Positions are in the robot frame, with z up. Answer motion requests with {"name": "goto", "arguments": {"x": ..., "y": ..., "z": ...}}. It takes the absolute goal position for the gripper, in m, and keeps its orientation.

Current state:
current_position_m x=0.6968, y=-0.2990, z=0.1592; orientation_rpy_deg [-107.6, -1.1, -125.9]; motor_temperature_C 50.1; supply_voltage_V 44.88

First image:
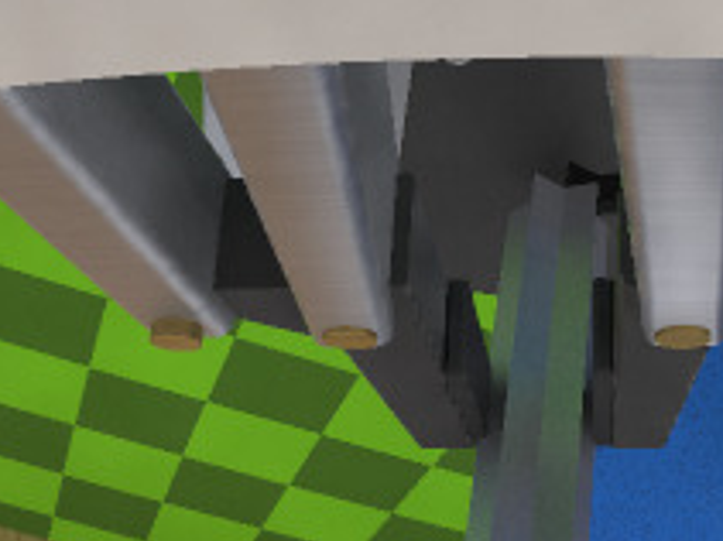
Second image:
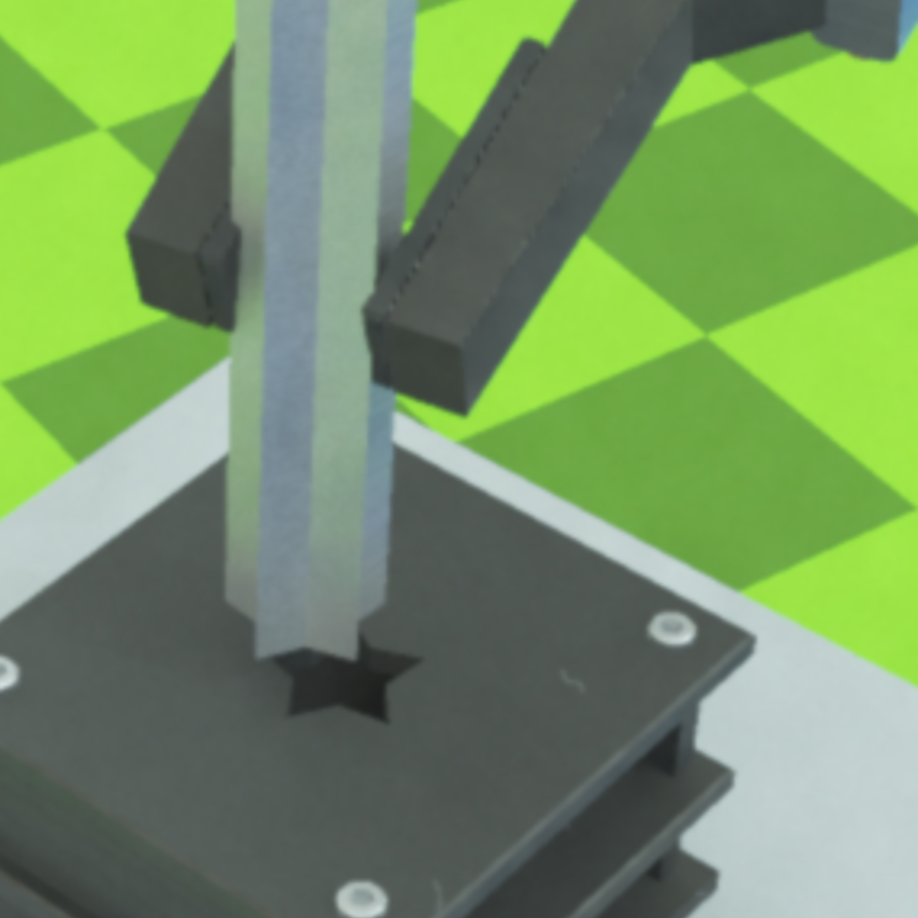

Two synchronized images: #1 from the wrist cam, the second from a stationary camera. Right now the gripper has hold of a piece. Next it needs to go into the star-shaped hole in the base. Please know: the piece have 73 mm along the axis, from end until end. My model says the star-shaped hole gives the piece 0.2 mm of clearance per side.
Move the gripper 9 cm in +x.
{"name": "goto", "arguments": {"x": 0.7868, "y": -0.2990, "z": 0.1592}}
